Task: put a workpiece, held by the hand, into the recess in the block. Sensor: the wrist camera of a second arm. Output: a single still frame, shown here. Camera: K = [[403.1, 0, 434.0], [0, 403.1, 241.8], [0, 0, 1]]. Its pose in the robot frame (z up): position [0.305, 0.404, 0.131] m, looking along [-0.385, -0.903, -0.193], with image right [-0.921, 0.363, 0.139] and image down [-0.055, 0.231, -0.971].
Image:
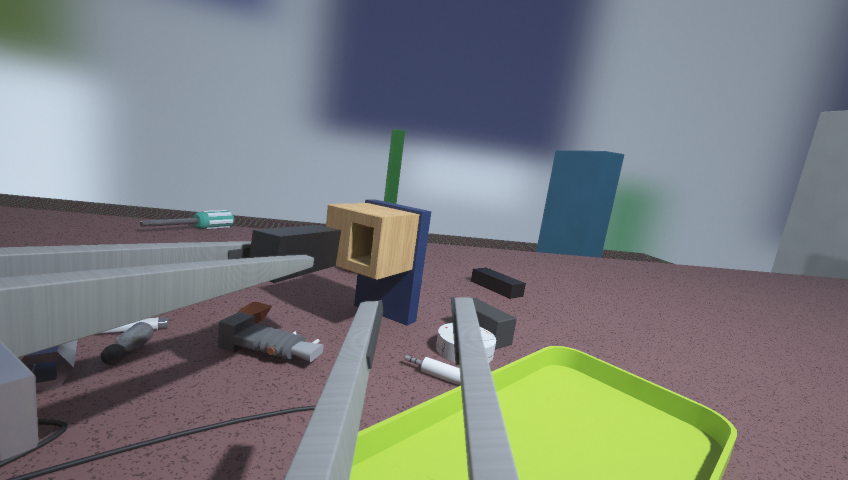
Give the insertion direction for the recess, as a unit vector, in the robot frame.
[-0.79, -0.62, 0.00]
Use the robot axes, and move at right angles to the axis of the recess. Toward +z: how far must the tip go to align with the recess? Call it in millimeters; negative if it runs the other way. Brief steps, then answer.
Move toward the bottom of the picture ≈ 2.5 mm, along [-0.20, 0.26, -0.94]
Move away from the viewer ≈ 0.5 mm, along [0.58, -0.74, -0.33]
z: 2.5 × -0.94 + 0.5 × -0.33 = -2.5 mm
Final answer: -2.5
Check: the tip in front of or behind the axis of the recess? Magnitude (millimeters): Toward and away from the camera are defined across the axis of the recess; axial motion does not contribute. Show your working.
Tip at [327, 245], recess at [360, 244]
Gap along the axis ≈ 31.5 mm
Pushed straight in, it lands at [360, 240]
Its miss has a component of 0.6 px toward the viewer
Scale that way ≈ 1.1 px/mm
Offset = 0.6 / 1.1 = 0.5 mm
Final answer: 0.5 mm in front
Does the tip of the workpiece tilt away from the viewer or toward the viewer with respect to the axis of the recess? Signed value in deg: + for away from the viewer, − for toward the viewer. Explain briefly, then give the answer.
If it were straight, the workpiece would be seen about 45° from end-on
It's seen about 30° from end-on
Its back end leans 45 - 30 = 15° toward the viewer, so its tip points away from the viewer
Final answer: +15
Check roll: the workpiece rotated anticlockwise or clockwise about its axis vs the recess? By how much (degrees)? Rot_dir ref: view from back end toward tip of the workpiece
1 degree clockwise
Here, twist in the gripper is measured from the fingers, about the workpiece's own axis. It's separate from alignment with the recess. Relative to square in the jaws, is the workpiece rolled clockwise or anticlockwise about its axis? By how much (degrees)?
1 degree anticlockwise
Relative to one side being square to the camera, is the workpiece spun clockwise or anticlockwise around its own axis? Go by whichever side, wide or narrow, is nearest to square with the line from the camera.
Clockwise
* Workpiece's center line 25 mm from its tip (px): [304, 249]
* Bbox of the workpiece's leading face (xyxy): [313, 224, 341, 266]
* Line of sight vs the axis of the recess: 41 degrees
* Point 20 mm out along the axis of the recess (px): [340, 247]
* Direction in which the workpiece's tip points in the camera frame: [0.25, -0.08, 0.96]
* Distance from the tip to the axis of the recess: 2.6 mm
